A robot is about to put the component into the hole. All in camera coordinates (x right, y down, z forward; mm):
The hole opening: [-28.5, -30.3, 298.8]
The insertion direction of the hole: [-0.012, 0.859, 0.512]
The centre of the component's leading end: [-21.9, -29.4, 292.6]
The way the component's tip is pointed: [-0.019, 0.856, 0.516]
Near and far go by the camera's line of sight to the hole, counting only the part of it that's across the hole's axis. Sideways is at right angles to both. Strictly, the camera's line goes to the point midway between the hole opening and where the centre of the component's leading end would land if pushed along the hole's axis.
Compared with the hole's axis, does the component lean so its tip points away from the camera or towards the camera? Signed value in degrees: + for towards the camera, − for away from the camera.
0
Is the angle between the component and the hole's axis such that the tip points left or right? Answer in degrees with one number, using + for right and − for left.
0
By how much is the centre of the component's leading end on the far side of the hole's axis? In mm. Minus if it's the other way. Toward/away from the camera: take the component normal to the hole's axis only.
-6
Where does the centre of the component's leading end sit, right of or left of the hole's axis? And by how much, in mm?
Right, 6 mm
